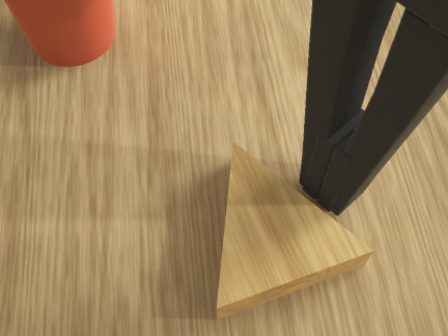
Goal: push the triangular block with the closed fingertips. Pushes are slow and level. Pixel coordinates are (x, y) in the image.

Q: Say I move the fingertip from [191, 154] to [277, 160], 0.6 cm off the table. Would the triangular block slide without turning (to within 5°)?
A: No.
